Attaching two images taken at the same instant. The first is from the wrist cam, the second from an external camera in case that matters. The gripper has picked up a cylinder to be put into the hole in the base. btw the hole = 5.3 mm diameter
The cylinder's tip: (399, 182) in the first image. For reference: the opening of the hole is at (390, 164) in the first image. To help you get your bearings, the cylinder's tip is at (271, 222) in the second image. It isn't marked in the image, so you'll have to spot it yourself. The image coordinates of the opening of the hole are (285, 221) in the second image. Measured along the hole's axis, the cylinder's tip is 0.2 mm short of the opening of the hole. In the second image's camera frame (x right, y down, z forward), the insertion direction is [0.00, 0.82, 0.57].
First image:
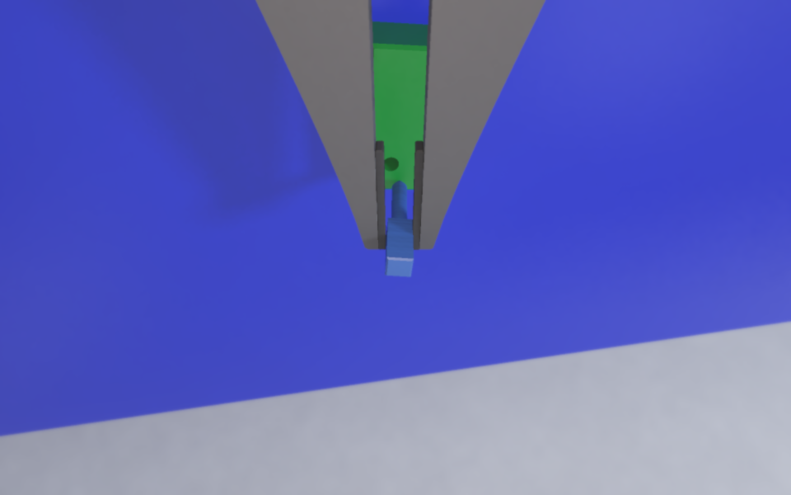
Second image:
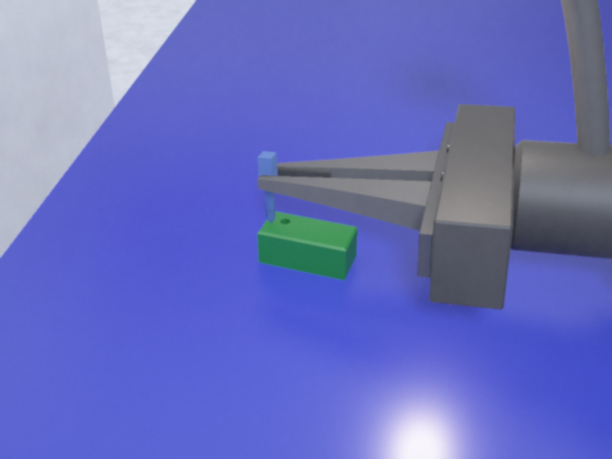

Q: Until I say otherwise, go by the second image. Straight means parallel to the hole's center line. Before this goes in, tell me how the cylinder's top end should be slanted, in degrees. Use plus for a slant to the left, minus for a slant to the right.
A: -2°

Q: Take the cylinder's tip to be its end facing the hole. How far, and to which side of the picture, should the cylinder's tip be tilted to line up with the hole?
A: 2° to the left

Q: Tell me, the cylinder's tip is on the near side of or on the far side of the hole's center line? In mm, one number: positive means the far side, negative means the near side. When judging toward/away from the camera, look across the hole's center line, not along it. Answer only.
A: -1

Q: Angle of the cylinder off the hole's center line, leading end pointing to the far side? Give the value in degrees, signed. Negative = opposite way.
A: -6

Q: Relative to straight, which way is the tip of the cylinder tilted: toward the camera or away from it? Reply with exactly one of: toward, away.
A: toward

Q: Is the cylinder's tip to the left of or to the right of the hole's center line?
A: Left

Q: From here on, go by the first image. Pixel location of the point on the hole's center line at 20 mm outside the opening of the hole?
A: (396, 200)

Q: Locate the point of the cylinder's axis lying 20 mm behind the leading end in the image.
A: (399, 222)

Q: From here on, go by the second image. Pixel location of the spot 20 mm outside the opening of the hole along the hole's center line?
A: (284, 189)

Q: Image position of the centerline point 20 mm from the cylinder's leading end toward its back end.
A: (269, 188)

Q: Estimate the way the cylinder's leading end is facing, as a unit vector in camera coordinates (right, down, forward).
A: [0.03, 0.88, 0.48]

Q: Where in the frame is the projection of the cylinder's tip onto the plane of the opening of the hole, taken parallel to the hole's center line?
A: (271, 222)

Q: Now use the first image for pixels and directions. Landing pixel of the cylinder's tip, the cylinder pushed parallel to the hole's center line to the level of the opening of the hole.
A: (399, 181)

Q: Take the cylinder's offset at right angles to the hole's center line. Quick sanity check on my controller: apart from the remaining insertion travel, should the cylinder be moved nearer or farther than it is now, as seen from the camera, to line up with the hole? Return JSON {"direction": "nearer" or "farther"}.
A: {"direction": "nearer"}

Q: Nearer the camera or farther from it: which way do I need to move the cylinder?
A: Nearer the camera.
